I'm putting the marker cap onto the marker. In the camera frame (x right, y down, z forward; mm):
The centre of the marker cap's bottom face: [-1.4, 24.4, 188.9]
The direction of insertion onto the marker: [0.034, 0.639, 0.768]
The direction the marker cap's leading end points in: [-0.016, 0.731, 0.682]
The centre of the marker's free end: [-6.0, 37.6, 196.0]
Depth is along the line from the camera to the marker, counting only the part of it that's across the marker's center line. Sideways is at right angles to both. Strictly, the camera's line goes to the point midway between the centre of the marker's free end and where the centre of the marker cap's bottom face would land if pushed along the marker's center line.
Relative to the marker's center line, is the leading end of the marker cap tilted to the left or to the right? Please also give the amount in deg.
4 degrees left
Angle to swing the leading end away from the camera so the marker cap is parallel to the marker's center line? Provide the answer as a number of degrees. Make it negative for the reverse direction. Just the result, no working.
7
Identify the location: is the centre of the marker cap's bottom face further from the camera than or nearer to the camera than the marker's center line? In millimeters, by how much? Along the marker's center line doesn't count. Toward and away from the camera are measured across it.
5 mm further
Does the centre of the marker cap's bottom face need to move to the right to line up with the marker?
no
